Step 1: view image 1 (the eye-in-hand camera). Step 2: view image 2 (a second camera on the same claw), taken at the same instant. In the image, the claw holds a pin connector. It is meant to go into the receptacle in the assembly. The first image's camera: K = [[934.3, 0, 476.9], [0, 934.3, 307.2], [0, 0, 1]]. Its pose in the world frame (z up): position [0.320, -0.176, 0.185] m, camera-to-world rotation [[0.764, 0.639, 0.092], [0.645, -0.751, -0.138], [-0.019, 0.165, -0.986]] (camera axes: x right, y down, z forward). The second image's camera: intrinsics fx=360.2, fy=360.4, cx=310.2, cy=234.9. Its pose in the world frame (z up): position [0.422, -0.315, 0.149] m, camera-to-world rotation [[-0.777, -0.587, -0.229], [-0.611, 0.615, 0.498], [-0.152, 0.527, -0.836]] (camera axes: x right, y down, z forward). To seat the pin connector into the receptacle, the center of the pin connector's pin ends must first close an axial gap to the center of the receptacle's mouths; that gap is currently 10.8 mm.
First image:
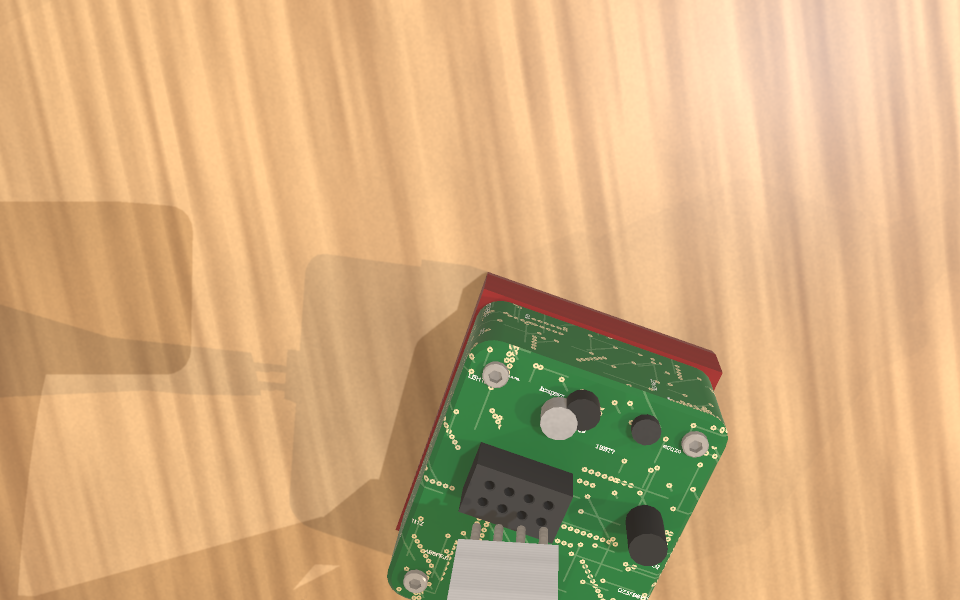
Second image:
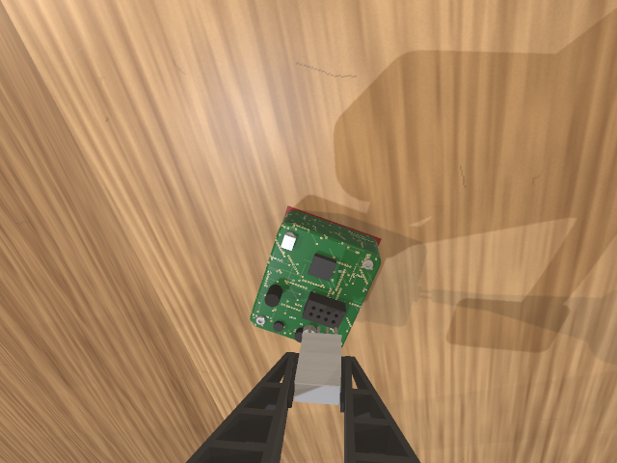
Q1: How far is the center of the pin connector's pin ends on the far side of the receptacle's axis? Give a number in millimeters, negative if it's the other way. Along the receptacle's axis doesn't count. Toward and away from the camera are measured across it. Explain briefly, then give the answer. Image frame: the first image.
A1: The first image: tip at [509, 538], receptacle at [515, 504]
The second image: tip at [323, 331], receptacle at [323, 315]
Let g be the gap along the axis, d the offset away from the first image's camera, and s the offset to the right in the first image
s ≈ -0.4 mm
In the first image it looks 5.2 mm out along the axis: 0.54 g + 0.84 d = 5.2
In the second image it looks 6.5 mm out along the axis: 0.55 g - 0.84 d = 6.5
Solving: g = 10.7 mm, d = -0.7 mm
So: -0.7
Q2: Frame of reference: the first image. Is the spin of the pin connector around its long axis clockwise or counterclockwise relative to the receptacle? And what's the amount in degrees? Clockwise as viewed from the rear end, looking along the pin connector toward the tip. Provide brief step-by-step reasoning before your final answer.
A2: Across its tip, its midline runs from [473, 535] to [546, 540]
Matched to the receptacle, that would run from [475, 526] to [544, 549]
So it's rolled about 18° counterclockwise
So: 18° counterclockwise
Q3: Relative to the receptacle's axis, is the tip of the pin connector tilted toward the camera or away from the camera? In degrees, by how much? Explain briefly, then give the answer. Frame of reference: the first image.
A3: If it were straight, the pin connector would be seen about 35° from end-on
It's seen about 35° from end-on
Its rear end leans 35 - 35 = 0°
So: 0°
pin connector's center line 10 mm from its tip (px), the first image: [506, 577]
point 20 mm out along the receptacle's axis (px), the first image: [508, 578]
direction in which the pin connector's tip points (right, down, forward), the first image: [0.09, -0.35, 0.93]
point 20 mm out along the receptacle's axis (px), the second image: [320, 344]
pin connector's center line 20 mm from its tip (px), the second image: [319, 364]
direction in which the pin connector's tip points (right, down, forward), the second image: [0.09, -0.35, 0.93]
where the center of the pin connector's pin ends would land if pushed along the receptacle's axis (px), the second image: [324, 316]
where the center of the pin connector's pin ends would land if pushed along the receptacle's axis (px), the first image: [513, 500]
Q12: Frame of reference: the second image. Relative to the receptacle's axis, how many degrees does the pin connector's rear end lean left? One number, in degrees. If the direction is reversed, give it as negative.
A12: 0
